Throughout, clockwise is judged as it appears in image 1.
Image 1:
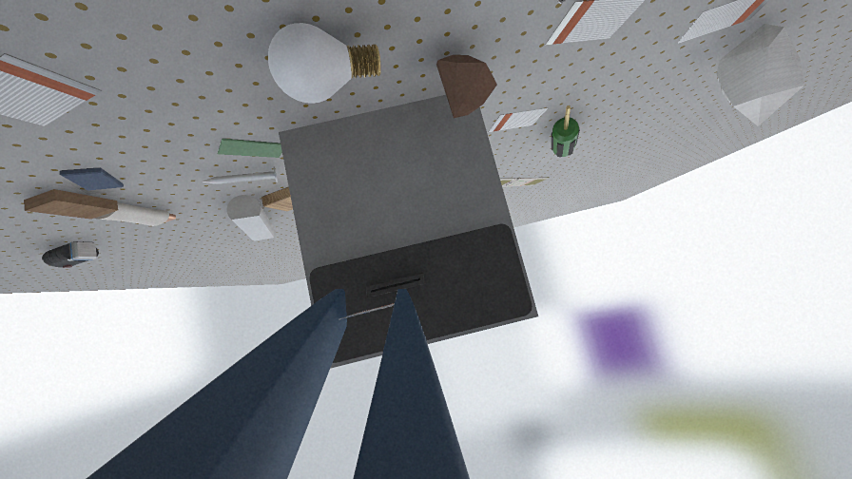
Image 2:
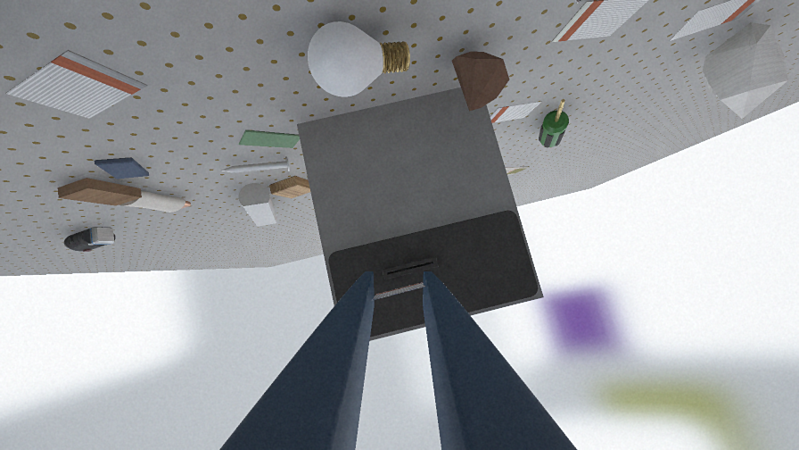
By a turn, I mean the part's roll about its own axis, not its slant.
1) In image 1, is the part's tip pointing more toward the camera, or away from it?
away

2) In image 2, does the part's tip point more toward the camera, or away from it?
away

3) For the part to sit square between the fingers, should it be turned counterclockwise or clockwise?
clockwise

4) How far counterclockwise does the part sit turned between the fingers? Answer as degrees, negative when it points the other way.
14
